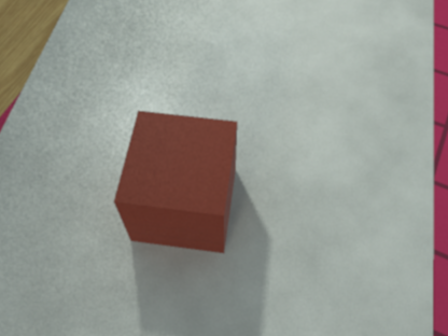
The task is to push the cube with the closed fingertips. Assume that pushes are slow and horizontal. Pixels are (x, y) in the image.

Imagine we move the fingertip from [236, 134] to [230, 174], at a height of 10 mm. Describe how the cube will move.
It slides, and turns clockwise by about 15° (seen from above).
